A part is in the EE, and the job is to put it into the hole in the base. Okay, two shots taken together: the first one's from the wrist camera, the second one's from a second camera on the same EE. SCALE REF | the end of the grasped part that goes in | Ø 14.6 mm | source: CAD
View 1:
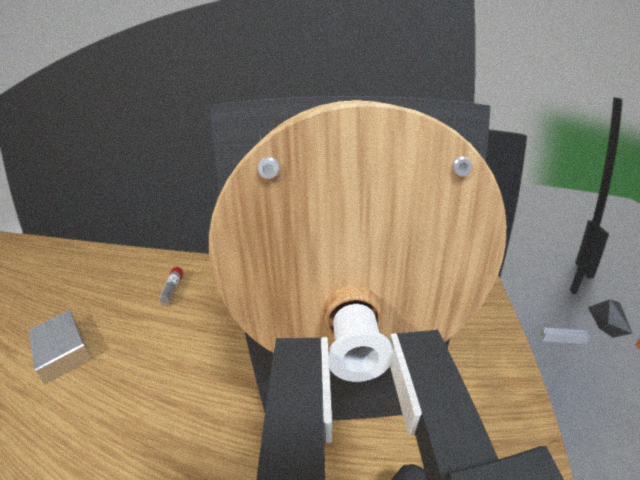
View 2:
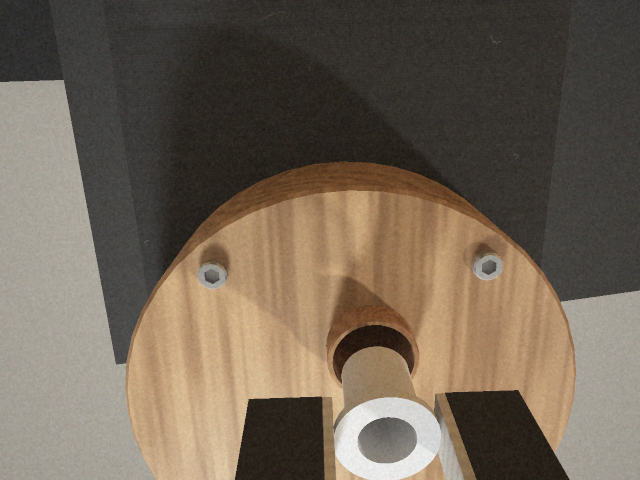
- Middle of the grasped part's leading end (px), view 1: (354, 321)
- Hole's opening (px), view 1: (353, 320)
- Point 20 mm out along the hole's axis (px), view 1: (359, 361)
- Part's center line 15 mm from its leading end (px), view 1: (359, 350)
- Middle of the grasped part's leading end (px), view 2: (375, 374)
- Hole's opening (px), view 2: (373, 361)
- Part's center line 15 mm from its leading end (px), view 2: (384, 424)
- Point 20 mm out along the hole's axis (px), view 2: (386, 421)
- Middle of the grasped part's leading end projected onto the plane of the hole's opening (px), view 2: (373, 367)
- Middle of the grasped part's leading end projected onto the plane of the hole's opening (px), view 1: (353, 316)
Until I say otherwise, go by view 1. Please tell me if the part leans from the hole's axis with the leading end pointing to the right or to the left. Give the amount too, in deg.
Left, 1°
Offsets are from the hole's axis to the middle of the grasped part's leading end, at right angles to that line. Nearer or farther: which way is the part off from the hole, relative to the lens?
Nearer
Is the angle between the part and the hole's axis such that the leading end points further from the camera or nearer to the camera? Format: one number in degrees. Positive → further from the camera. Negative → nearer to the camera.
+4
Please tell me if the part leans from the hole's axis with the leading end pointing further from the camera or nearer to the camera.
Further
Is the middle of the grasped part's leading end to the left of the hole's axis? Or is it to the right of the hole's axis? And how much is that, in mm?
0 mm
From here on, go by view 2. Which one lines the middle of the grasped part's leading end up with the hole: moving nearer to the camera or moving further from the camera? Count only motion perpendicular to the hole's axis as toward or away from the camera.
Nearer
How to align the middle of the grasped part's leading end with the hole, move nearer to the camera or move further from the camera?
Nearer
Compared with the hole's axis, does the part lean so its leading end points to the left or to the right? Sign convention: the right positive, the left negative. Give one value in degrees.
+1
